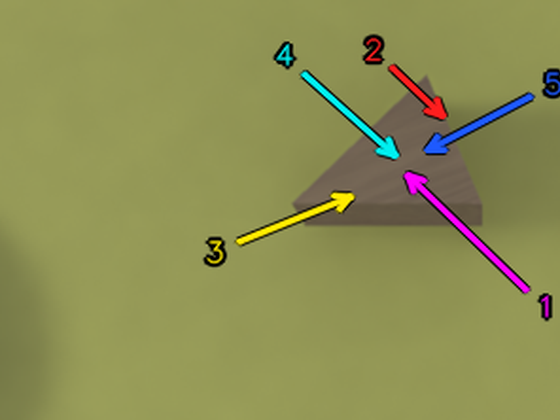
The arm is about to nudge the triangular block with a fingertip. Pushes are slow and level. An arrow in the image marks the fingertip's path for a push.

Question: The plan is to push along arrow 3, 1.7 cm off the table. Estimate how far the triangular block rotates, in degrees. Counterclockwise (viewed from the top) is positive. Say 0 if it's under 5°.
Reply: 0
